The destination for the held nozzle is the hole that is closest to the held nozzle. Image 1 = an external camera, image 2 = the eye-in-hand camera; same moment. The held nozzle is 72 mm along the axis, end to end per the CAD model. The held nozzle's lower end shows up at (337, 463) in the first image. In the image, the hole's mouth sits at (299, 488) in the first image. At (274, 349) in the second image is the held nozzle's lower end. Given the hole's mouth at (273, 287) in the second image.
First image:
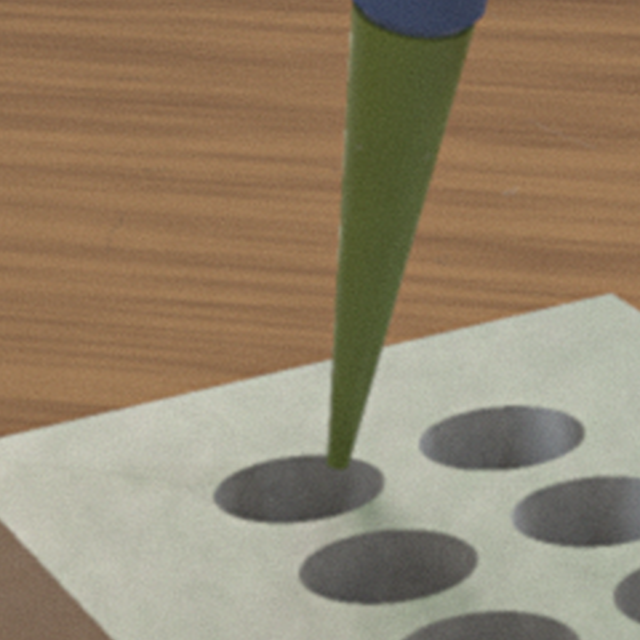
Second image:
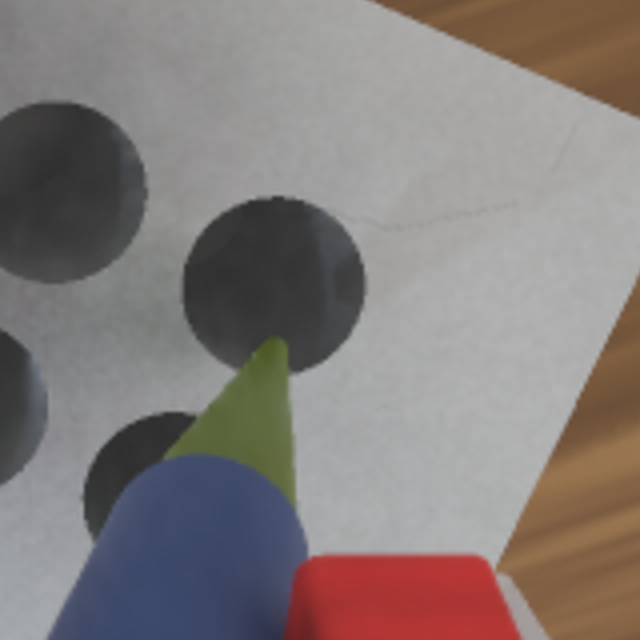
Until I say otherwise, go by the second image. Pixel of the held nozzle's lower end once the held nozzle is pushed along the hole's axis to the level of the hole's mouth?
(273, 347)
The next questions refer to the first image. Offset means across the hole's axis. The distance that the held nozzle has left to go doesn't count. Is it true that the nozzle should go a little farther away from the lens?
No
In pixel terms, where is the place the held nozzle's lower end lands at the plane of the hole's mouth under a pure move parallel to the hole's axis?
(338, 468)
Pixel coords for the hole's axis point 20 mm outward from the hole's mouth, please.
(268, 217)
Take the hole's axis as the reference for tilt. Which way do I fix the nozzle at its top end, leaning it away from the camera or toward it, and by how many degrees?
Away from the camera, 12.5°
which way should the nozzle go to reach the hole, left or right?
left
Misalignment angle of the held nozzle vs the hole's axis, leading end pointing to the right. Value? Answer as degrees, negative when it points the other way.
-12.9
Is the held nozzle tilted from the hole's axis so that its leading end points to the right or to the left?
Left
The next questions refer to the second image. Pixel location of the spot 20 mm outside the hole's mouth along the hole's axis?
(359, 364)
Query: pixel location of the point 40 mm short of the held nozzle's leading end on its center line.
(198, 573)
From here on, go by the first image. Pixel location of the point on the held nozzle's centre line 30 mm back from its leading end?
(400, 92)
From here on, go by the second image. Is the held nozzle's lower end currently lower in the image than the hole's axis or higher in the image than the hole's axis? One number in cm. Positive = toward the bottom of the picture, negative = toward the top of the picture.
0.40
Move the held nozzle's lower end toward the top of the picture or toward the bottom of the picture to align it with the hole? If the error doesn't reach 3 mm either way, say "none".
Up
